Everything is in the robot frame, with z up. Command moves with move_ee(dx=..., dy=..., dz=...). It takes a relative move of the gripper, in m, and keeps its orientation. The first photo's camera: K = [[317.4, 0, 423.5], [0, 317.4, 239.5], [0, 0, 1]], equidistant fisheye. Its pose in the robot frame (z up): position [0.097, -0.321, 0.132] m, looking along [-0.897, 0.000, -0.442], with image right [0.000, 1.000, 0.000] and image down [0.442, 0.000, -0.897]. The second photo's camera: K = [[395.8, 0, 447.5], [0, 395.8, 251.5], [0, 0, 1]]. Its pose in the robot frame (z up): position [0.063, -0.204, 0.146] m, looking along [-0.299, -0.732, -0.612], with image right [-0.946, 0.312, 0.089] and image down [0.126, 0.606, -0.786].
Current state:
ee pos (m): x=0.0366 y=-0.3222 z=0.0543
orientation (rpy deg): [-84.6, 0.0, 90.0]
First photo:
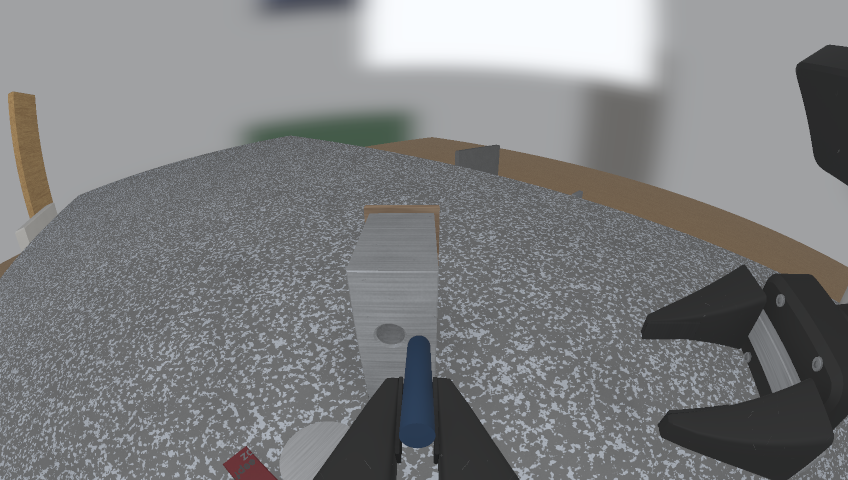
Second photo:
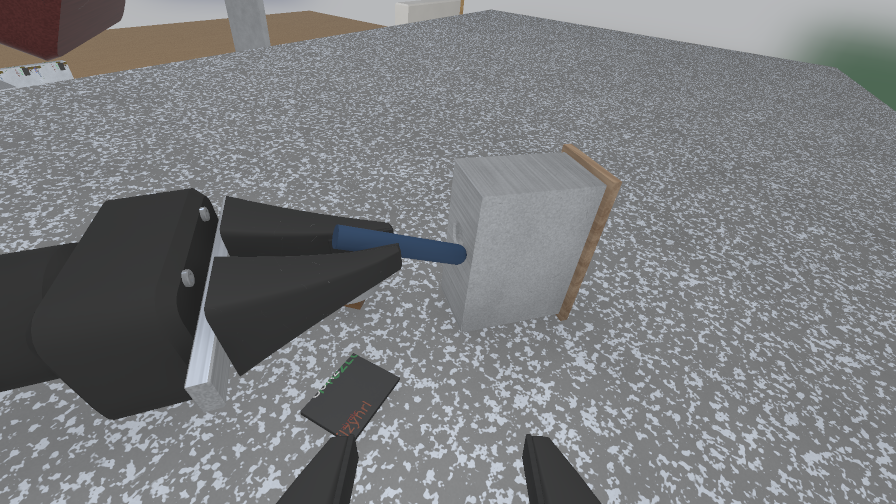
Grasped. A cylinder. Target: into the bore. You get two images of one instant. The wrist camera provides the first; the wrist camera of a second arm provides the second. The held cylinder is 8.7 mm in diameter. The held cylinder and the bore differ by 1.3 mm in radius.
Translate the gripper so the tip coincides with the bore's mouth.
move_ee(dx=-0.0004, dy=-0.0110, dz=0.0024)
